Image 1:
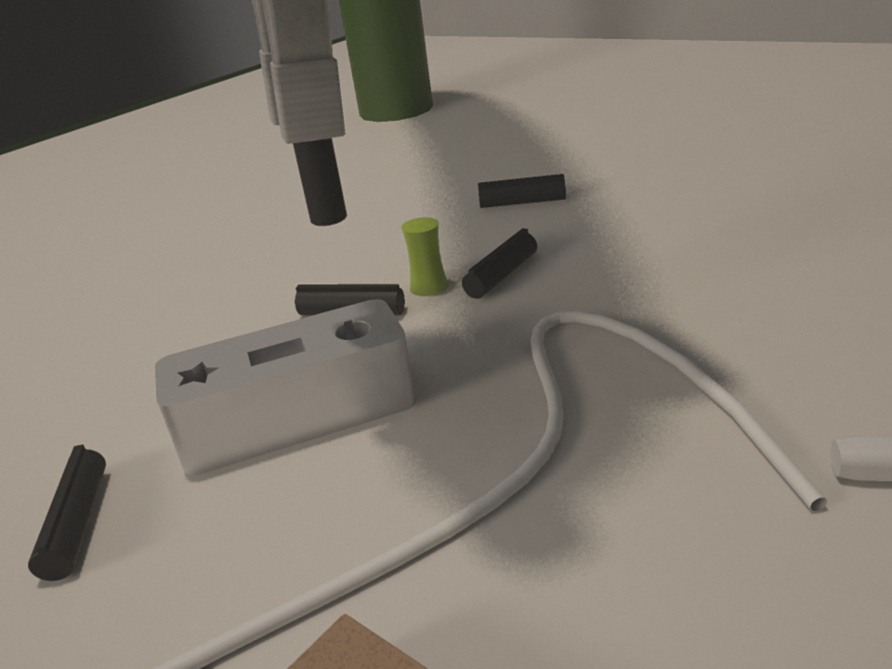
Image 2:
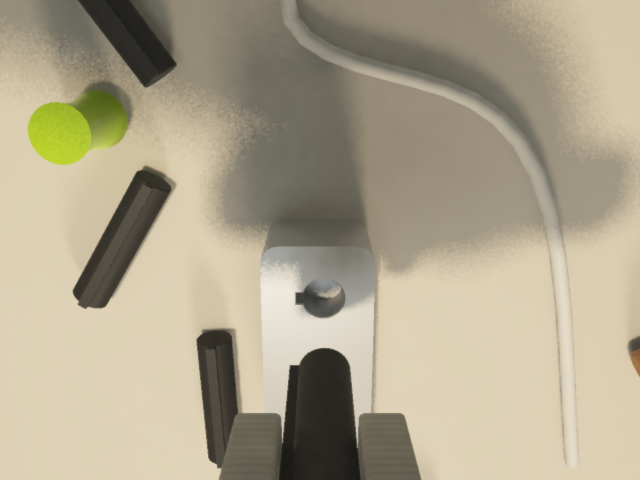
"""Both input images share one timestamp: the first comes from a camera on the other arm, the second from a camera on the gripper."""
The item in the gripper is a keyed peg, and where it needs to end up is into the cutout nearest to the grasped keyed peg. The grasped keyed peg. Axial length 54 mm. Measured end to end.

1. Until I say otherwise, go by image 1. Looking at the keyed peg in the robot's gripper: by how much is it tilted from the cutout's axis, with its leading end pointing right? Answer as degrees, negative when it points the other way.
0.0
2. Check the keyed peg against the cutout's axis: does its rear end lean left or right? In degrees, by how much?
0.0 degrees
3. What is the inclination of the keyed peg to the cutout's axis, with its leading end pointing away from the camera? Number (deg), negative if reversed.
0.0
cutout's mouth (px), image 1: (352, 330)
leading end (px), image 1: (329, 219)
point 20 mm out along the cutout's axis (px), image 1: (343, 286)
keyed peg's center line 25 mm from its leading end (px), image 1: (315, 153)
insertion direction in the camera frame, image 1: [0.12, 0.85, 0.52]
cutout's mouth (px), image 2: (323, 298)
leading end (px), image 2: (324, 370)
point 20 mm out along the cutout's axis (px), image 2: (323, 324)
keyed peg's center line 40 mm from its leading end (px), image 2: (325, 468)
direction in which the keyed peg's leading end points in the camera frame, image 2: [0.00, -0.30, 0.95]
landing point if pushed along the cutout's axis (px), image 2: (323, 298)
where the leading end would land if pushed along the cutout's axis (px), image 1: (352, 330)
